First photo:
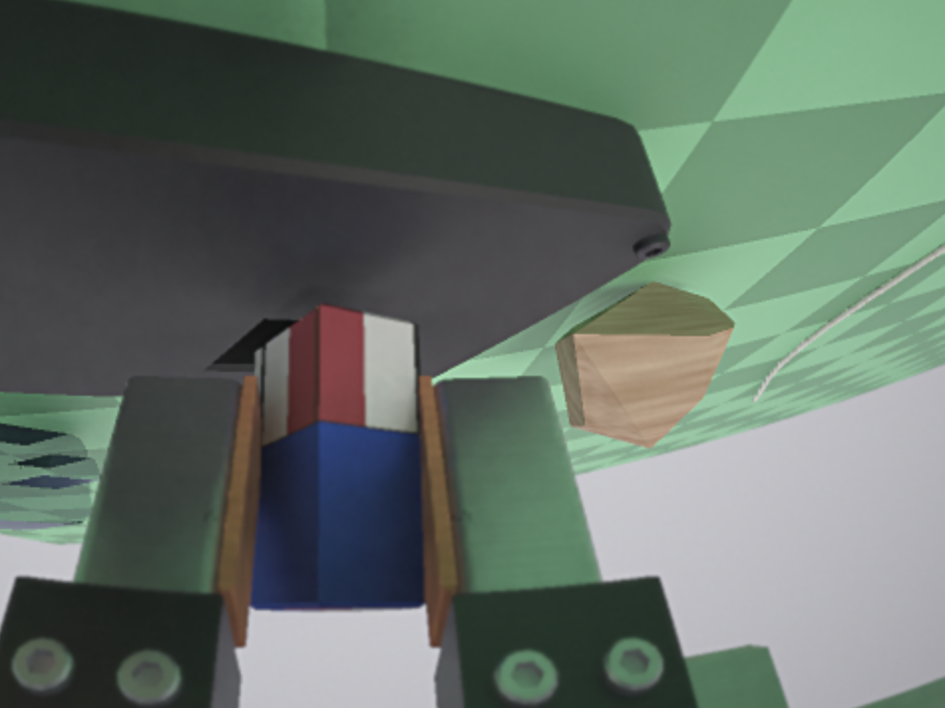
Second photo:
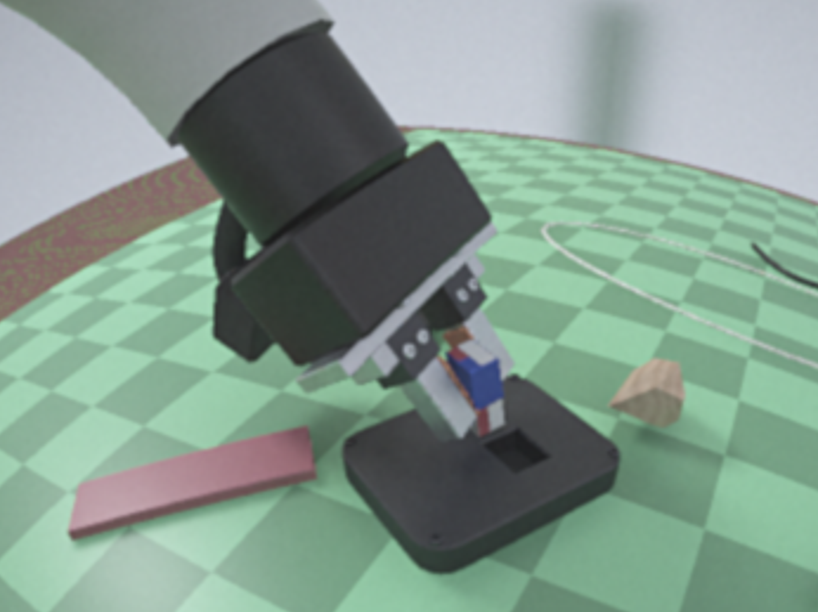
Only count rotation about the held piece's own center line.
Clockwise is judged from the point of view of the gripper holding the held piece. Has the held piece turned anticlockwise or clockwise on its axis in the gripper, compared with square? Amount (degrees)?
29.1° clockwise
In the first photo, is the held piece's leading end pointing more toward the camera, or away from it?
Away
